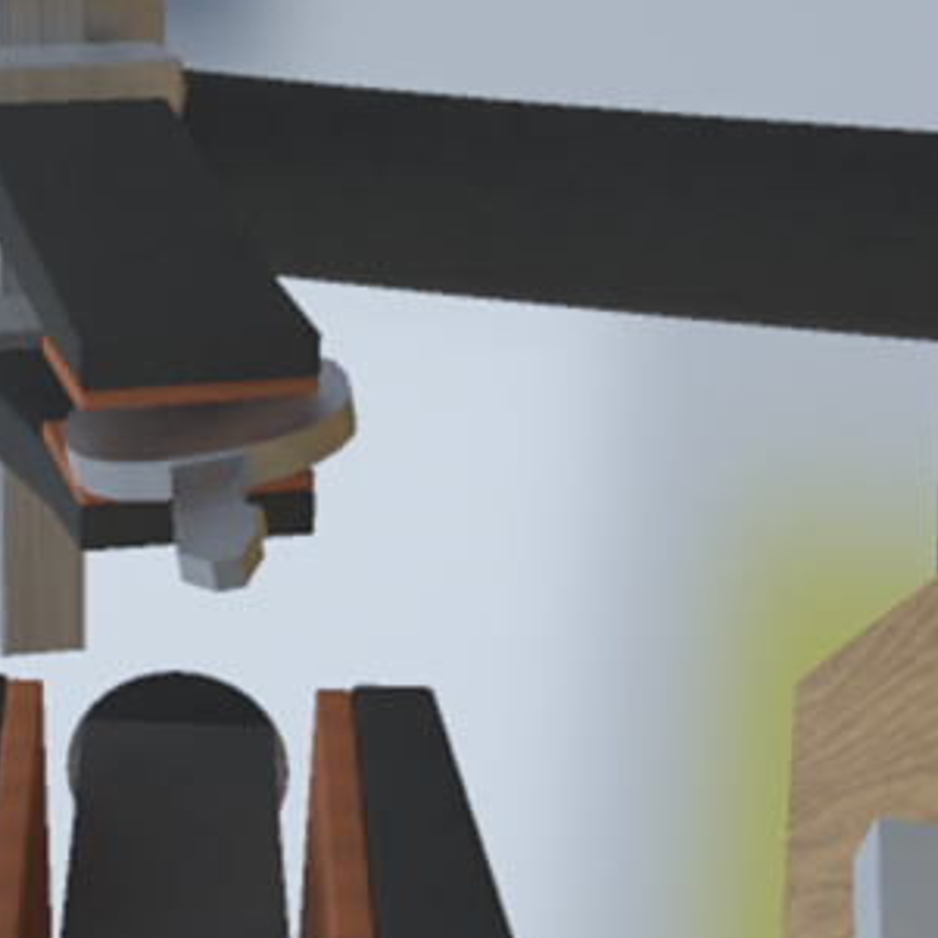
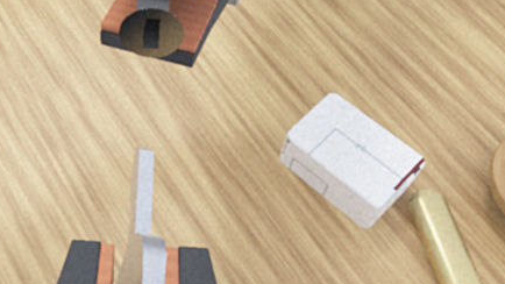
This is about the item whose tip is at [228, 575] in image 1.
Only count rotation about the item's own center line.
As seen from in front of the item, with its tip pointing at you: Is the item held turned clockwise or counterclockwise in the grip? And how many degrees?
counterclockwise, 12°
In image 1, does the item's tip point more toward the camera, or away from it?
toward
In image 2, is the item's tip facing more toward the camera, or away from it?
away
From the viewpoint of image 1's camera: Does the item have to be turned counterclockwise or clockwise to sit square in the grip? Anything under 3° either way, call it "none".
clockwise
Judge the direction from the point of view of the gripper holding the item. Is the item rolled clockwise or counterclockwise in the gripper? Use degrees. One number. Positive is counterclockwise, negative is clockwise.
-12
